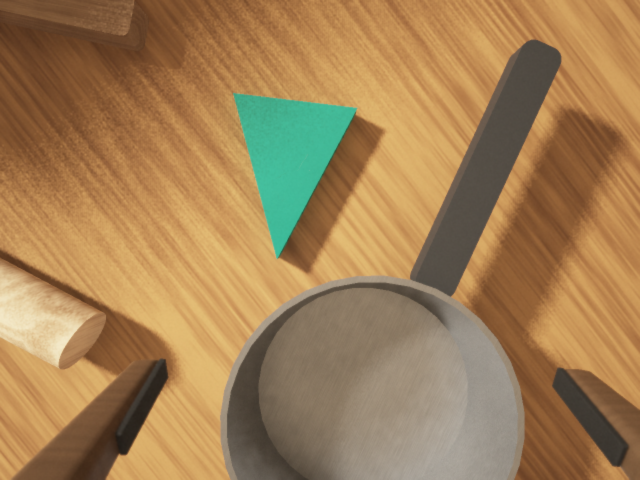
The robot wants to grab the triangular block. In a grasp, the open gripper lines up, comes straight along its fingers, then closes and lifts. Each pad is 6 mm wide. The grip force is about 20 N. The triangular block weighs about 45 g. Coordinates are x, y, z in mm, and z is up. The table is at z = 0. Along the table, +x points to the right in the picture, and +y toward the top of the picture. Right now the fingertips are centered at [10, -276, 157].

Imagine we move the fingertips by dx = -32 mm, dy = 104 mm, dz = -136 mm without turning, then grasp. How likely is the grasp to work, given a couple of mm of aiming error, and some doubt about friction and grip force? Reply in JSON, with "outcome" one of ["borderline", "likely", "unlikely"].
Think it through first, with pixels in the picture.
Open fingertips: [202, 104] and [359, 108]
Their height above the table: 22 mm
Way in: clear.
Between the pads: nothing. They close 7 mm short of it.
Answer: {"outcome": "unlikely"}

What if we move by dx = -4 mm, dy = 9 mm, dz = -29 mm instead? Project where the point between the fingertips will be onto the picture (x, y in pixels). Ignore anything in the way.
[337, 308]
